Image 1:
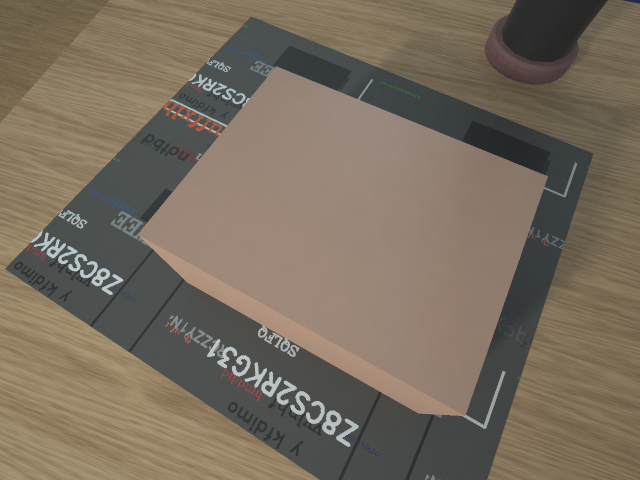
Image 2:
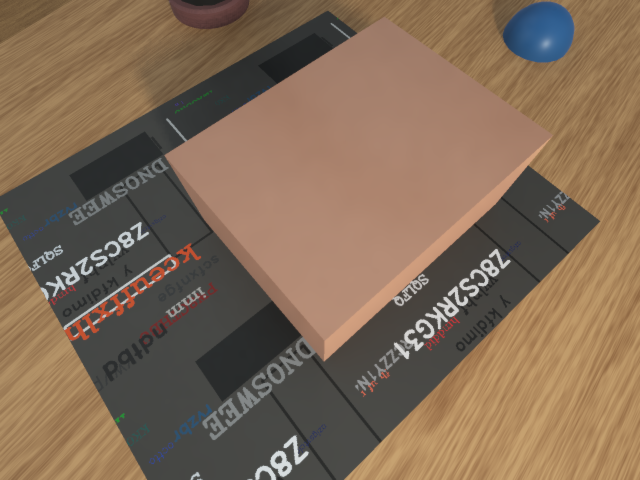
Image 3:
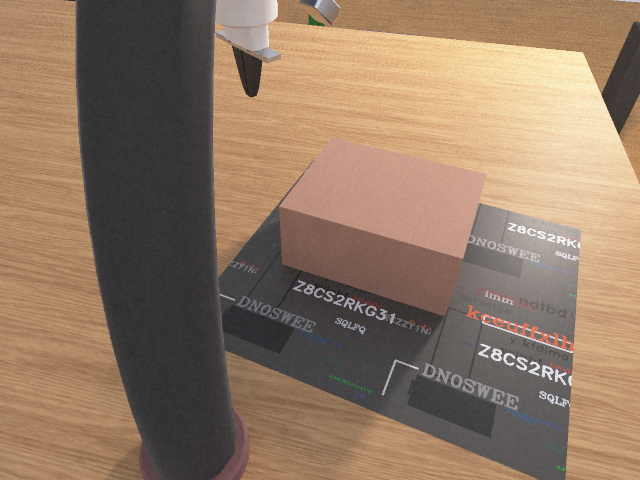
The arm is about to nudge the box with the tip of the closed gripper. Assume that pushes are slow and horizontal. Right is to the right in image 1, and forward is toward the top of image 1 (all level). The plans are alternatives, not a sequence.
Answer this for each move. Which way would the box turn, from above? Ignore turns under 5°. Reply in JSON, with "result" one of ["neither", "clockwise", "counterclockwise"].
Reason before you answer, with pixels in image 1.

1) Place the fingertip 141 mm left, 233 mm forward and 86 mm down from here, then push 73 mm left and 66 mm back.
Center of mass: [345, 235]
Path: [354, 87] to [256, 155]
Looking along the push, its line passes 83 mm right of the center of mass.
Pushing on the right turns it counterclockwise.
Answer: {"result": "counterclockwise"}

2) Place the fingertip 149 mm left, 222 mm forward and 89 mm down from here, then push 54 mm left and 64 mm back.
Center of mass: [345, 235]
Path: [344, 101] to [271, 168]
Looking along the push, its line passes 69 mm right of the center of mass.
Pushing on the right turns it counterclockwise.
Answer: {"result": "counterclockwise"}
